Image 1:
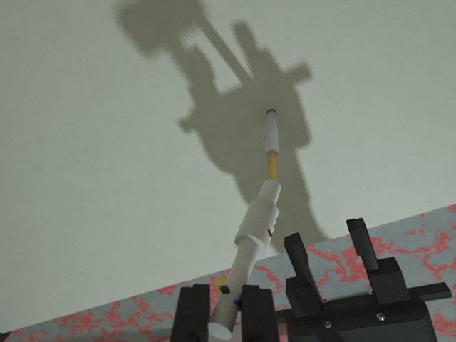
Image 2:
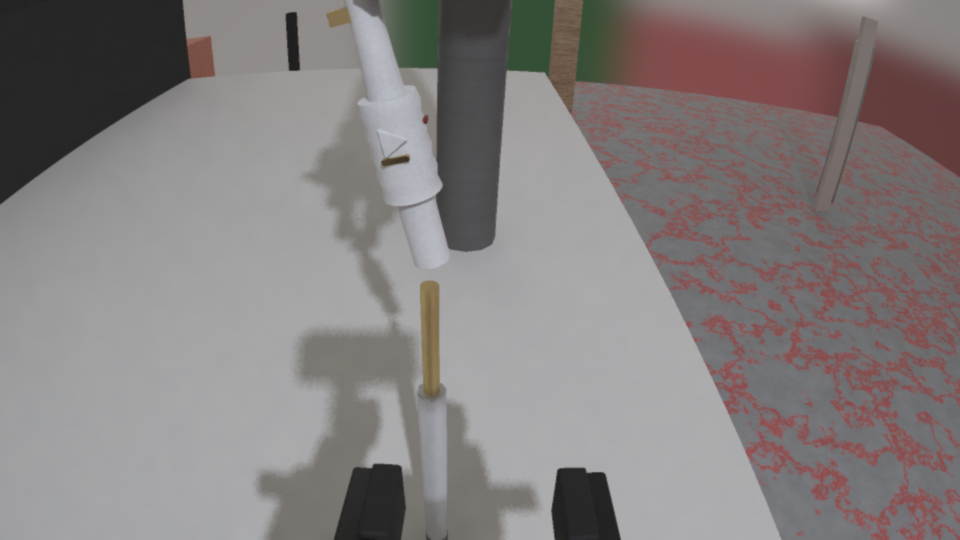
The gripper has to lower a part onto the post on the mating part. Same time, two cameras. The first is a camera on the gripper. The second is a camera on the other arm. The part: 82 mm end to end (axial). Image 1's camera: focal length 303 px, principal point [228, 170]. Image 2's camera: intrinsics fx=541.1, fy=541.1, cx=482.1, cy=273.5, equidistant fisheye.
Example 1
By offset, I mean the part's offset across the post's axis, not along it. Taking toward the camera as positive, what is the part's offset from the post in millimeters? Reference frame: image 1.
2.1 mm

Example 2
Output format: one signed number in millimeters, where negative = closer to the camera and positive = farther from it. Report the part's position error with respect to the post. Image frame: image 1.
-2.1

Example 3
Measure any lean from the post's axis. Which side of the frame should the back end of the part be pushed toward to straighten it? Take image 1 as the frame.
Right

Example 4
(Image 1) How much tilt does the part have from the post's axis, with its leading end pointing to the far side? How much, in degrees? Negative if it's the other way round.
-5

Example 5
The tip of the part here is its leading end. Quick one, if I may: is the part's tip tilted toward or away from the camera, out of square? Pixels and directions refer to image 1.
Toward
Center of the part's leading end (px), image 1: [272, 186]
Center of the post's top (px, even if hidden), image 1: [272, 183]
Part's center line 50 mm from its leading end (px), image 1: [246, 256]
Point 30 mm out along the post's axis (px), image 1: [272, 215]
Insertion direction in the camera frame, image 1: [0.12, -0.45, 0.88]
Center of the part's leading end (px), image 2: [432, 259]
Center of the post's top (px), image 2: [429, 285]
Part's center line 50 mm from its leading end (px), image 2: [380, 72]
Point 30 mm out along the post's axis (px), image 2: [428, 180]
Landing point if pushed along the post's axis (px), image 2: [432, 281]
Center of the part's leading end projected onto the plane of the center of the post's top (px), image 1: [272, 180]

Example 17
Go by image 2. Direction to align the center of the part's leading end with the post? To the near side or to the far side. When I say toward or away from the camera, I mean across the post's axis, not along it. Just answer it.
Near side

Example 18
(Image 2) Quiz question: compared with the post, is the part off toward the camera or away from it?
Away from it
